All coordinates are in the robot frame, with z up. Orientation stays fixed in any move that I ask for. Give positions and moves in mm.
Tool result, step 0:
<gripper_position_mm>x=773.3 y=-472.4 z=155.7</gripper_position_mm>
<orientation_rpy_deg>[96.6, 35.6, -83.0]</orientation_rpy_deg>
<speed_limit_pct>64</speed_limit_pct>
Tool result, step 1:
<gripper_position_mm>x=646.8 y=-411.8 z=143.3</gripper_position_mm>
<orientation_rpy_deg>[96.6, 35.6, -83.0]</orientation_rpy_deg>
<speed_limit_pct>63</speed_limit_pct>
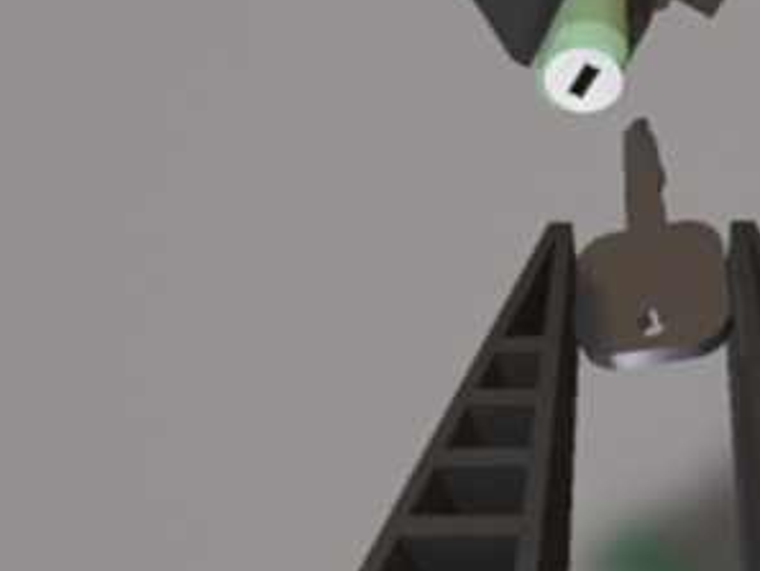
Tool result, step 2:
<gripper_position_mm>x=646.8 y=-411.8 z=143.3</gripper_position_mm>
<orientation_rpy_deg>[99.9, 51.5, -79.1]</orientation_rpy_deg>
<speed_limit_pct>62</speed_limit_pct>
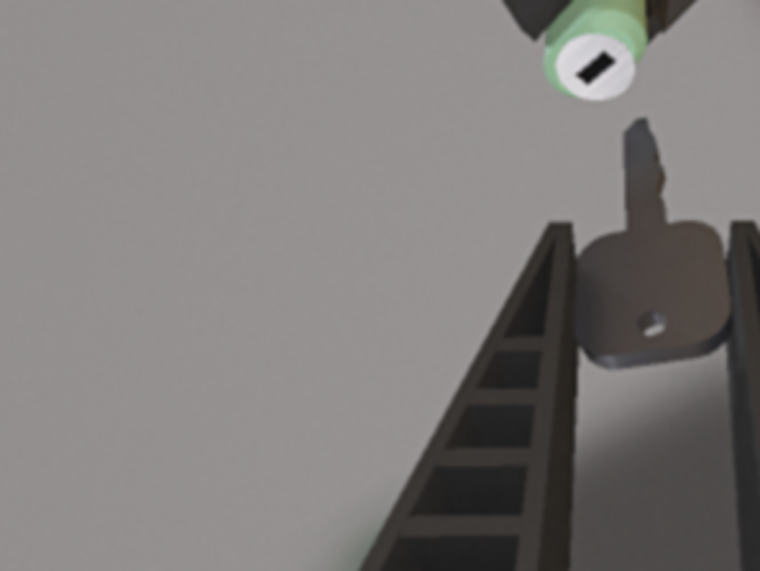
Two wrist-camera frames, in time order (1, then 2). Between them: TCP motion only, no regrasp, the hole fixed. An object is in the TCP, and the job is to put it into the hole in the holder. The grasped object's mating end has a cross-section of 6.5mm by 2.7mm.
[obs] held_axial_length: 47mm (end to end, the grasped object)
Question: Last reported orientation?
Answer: [99.9, 51.5, -79.1]
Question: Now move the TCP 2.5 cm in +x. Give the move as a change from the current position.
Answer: x=25.0 y=0.0 z=0.0
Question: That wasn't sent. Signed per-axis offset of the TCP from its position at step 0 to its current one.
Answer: x=-126.5 y=60.6 z=-12.4
